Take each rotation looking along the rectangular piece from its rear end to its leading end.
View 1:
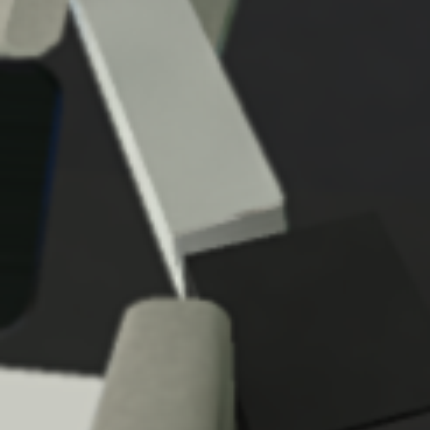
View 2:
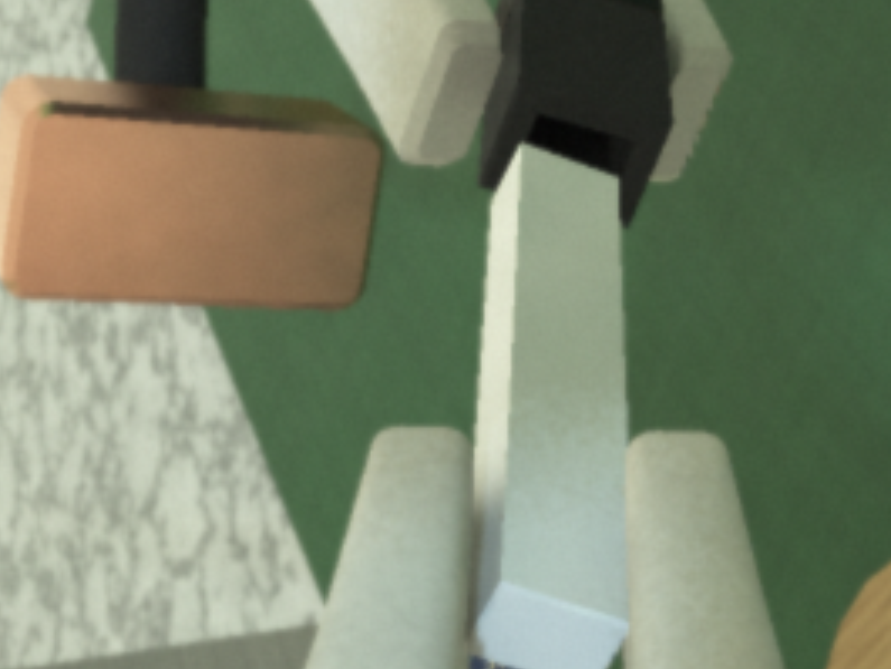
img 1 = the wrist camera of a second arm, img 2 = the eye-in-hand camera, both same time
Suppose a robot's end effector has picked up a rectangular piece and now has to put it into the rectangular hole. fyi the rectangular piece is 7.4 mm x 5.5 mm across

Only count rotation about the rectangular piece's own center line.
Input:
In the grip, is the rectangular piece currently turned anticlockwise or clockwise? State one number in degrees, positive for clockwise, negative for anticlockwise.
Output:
+22
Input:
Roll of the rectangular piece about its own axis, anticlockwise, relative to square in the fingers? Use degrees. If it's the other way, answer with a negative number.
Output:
-22
